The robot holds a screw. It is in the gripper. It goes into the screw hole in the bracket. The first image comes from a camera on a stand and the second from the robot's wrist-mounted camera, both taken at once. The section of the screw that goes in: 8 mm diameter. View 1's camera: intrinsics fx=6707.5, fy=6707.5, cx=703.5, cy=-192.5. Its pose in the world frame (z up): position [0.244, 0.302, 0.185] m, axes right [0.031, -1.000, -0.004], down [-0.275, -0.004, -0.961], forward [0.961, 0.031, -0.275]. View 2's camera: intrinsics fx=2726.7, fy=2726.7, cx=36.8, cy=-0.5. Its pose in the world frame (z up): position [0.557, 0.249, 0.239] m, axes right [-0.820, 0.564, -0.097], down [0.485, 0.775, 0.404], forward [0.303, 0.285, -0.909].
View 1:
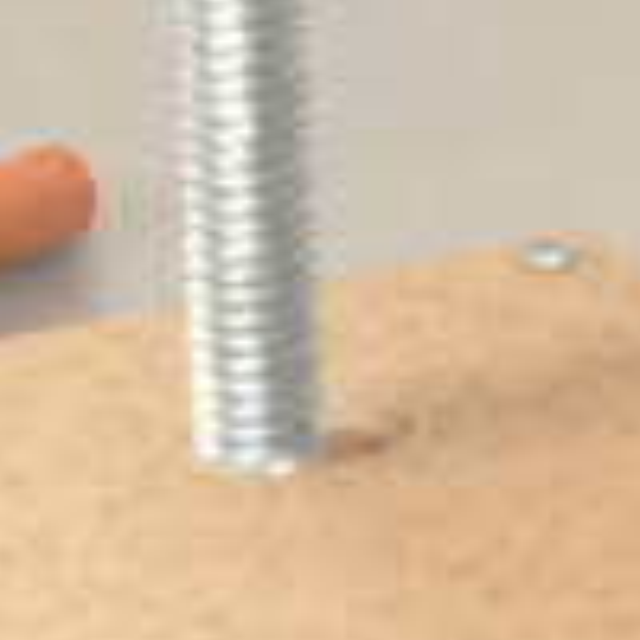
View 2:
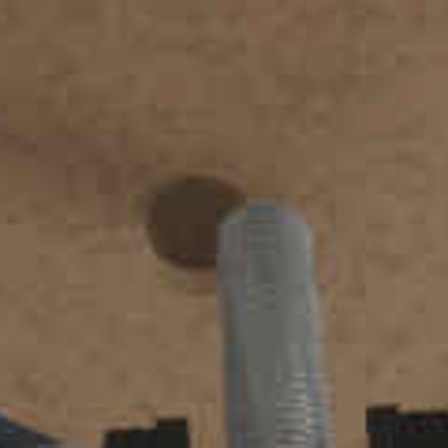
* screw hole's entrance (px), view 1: x=318, y=427
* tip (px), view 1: x=260, y=452
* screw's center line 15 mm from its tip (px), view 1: x=251, y=222
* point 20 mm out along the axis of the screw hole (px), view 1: x=312, y=116
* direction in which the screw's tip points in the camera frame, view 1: [0.02, 0.94, 0.33]
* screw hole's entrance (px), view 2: x=193, y=236
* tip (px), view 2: x=263, y=238
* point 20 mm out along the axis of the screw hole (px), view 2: x=182, y=360
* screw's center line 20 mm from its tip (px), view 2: x=272, y=358
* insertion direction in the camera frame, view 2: [0.10, -0.40, 0.91]
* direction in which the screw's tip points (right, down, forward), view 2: [0.04, -0.38, 0.92]
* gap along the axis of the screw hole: 0.4 mm
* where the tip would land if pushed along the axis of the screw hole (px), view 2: x=263, y=236
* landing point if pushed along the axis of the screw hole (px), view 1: x=260, y=457
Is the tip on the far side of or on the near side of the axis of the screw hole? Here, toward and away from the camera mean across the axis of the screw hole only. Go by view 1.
near side
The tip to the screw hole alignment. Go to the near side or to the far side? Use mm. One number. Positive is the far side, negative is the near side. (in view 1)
+4.7
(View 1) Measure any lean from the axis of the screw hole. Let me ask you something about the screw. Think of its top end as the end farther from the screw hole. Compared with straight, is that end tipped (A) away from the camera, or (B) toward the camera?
B
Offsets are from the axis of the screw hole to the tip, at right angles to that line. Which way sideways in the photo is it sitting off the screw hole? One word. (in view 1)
left
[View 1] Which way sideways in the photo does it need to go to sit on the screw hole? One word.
right
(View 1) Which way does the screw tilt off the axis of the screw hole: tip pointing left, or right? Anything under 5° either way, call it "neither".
neither
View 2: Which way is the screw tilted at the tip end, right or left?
Left
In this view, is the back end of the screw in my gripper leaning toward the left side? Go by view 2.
No
